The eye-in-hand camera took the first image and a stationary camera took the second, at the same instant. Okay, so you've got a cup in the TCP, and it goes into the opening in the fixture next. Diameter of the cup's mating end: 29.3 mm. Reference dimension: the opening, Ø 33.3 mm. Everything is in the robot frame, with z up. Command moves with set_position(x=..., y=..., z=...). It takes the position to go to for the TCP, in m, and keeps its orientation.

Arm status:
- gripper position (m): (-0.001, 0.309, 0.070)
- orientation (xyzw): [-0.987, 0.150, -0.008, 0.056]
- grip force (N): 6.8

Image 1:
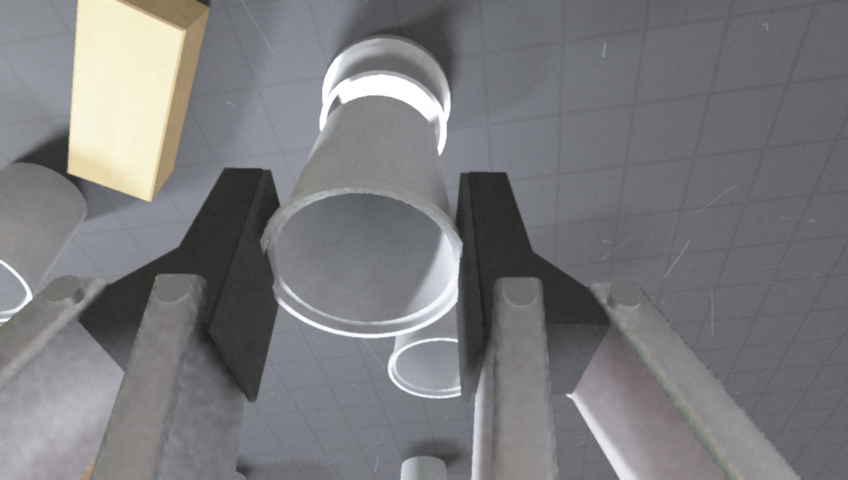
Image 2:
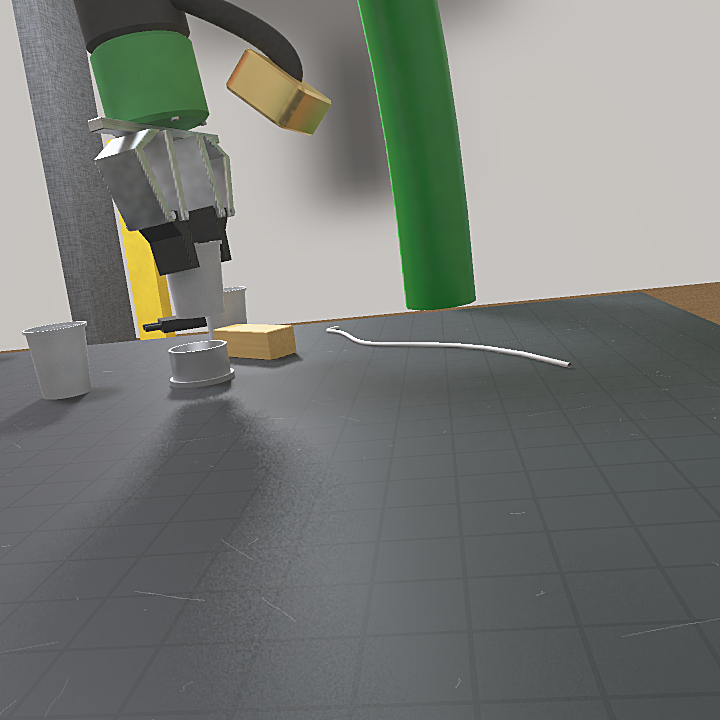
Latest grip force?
6.8 N

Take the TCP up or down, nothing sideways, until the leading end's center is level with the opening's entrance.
set_position(x=-0.001, y=0.309, z=0.050)
